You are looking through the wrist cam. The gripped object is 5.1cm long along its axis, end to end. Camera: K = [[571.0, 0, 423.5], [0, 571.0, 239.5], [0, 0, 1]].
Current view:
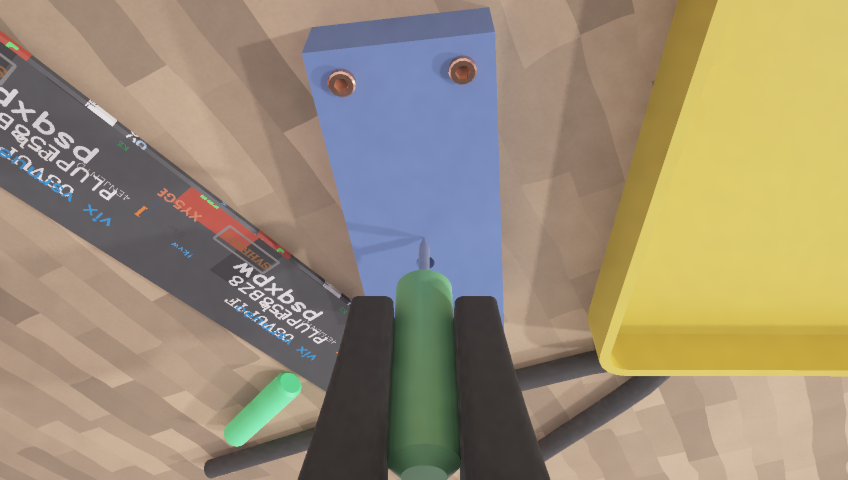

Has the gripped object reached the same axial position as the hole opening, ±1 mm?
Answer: yes
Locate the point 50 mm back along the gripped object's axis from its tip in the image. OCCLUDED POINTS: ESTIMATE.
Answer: (423, 471)
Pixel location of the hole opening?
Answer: (425, 262)
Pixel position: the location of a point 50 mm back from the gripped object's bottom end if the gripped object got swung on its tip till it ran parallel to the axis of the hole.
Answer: (423, 473)
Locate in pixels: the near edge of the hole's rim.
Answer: (425, 256)
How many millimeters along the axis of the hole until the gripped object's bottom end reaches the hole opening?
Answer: 0.2 mm
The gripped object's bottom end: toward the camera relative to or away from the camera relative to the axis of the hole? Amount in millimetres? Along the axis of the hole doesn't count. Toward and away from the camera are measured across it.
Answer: toward, 7.2 mm
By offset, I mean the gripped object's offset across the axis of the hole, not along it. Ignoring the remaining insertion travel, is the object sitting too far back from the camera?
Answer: No.
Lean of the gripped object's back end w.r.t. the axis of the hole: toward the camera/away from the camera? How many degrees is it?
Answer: toward, 1 degree
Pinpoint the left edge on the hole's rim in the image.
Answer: (416, 262)
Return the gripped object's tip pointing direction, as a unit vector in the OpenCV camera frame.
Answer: [0.00, -0.65, 0.76]
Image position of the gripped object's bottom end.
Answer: (423, 237)
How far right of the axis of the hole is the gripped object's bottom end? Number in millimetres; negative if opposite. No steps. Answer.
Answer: -0.3
